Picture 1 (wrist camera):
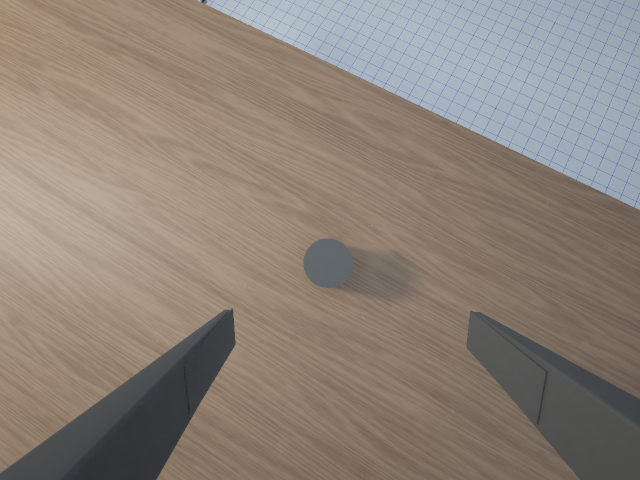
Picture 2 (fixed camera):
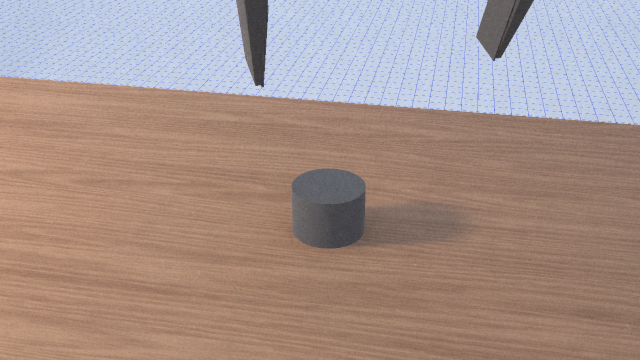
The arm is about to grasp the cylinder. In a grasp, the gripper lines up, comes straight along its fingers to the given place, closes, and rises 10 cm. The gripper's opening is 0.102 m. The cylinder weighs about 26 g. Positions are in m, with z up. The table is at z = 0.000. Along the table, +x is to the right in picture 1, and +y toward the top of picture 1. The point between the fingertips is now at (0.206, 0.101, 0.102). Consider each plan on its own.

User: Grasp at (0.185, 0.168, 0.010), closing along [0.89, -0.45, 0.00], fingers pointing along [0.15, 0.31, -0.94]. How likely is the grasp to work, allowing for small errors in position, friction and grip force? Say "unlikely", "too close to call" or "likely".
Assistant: unlikely

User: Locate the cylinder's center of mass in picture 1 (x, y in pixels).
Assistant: (327, 263)

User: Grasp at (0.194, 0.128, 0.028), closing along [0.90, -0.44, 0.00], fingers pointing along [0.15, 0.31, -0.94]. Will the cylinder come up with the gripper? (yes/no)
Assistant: no

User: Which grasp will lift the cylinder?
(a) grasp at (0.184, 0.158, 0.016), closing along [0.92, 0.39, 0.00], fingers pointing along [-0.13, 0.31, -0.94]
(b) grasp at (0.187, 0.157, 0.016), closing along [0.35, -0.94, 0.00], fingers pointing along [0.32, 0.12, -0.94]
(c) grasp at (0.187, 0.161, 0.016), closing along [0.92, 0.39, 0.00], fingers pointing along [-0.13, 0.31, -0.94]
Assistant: (b)

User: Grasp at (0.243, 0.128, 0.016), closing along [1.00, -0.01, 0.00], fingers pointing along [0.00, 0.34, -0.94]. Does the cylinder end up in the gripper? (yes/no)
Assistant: no

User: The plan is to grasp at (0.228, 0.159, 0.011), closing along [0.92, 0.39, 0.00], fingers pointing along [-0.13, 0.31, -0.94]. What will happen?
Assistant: A finger hits the cylinder on the way in.
